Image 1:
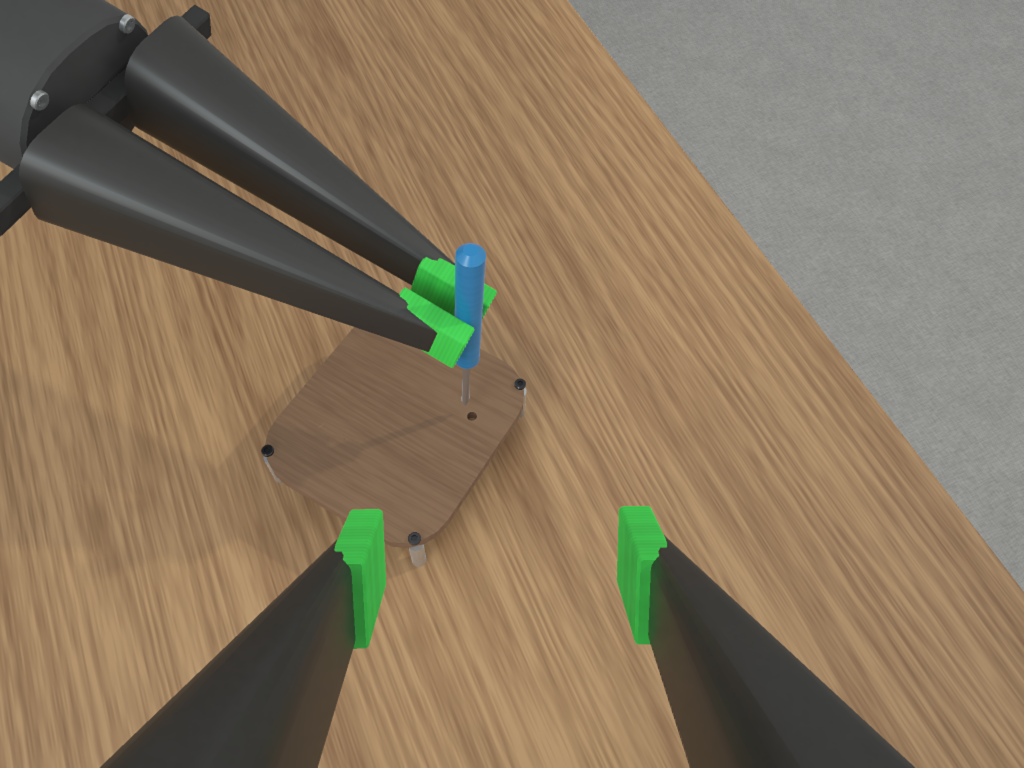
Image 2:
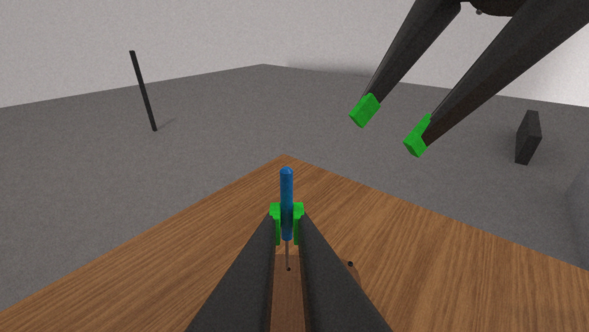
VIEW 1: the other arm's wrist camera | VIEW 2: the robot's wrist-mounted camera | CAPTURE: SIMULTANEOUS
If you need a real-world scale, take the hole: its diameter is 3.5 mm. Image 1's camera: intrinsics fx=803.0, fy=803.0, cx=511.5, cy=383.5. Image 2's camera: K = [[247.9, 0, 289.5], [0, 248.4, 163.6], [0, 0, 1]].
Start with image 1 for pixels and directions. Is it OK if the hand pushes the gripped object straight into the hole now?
No. Swing the gripped object's back end 2° left, pivoting on its tip. Shift the gripped object 2 mm right and 2 mm toward the camera. Then push it straight in.

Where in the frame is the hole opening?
(471, 416)

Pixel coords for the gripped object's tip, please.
(465, 405)

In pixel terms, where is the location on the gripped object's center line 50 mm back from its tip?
(468, 325)

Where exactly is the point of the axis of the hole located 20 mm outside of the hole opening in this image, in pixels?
(471, 387)

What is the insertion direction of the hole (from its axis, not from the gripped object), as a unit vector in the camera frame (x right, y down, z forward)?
[-0.03, 0.50, 0.86]

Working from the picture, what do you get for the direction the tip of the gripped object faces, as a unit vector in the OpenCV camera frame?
[-0.07, 0.48, 0.87]

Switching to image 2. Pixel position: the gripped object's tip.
(287, 269)

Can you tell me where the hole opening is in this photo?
(288, 269)

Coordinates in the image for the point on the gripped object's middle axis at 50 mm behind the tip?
(286, 215)

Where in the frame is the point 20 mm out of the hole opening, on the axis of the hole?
(288, 250)

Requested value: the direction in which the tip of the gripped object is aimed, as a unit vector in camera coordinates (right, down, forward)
[0.00, 0.88, 0.47]

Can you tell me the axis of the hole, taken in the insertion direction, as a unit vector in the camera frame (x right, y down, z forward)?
[0.00, 0.87, 0.50]

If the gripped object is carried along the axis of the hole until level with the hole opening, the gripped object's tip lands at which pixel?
(287, 272)

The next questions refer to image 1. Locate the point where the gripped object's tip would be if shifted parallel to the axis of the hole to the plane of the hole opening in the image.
(465, 410)

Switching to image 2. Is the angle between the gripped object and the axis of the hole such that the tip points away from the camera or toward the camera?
Toward

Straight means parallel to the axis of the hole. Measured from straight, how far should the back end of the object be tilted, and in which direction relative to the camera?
2°, toward the camera
